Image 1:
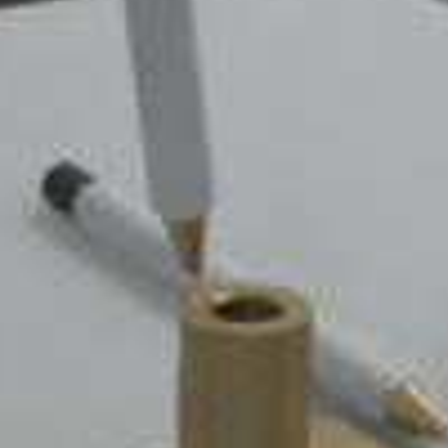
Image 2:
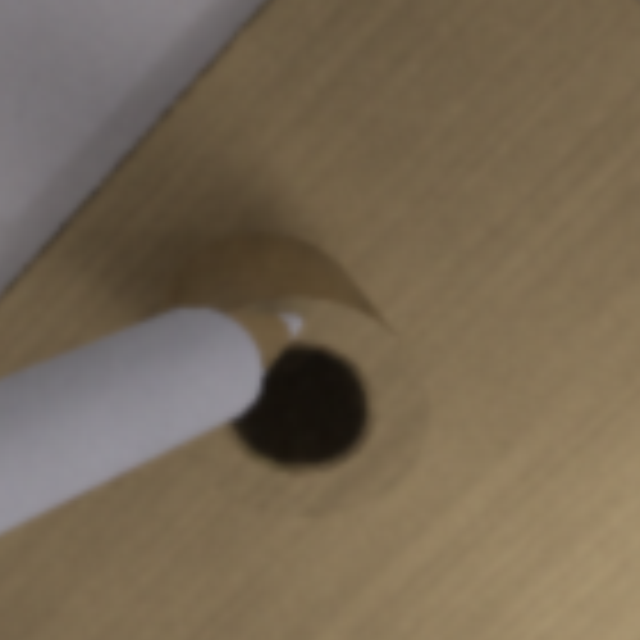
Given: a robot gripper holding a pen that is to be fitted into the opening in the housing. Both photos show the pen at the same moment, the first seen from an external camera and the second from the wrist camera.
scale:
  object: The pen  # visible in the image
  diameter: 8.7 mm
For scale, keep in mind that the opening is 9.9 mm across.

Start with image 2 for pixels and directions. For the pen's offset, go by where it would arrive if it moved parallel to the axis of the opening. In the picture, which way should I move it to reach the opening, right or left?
right

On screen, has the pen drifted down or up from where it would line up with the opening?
Up

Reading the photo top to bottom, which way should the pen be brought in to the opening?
Toward the bottom

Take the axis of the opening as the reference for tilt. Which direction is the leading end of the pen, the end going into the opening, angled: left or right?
right

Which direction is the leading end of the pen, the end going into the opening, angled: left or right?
right

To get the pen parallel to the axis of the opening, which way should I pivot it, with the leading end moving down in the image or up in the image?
down
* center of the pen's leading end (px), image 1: [194, 290]
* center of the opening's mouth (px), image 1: [246, 307]
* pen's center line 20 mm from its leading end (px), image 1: [181, 184]
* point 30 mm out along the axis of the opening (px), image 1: [251, 94]
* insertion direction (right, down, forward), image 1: [0.00, 0.90, 0.43]
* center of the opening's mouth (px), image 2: [297, 407]
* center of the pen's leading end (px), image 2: [296, 321]
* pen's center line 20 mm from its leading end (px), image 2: [185, 371]
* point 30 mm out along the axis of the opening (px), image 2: [337, 503]
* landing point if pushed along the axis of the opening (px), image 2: [295, 318]
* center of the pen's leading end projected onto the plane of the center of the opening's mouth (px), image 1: [194, 300]

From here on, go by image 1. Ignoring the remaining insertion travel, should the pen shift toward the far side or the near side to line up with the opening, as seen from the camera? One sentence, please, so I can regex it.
It should shift toward the near side.

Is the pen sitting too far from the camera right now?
Yes
